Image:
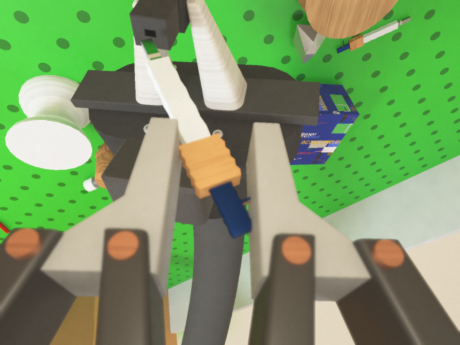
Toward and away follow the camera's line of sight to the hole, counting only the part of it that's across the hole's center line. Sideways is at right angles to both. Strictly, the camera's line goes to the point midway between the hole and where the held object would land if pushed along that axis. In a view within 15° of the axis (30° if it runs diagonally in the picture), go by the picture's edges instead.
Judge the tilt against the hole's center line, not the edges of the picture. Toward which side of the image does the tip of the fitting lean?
Left
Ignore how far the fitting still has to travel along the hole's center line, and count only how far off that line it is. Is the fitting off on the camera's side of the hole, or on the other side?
the camera's side
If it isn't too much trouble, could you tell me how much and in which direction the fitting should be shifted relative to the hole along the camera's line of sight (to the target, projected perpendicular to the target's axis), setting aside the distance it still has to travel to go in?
1 mm away from the camera
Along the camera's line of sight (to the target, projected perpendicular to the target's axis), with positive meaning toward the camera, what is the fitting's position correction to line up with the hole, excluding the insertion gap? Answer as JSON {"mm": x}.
{"mm": -1}
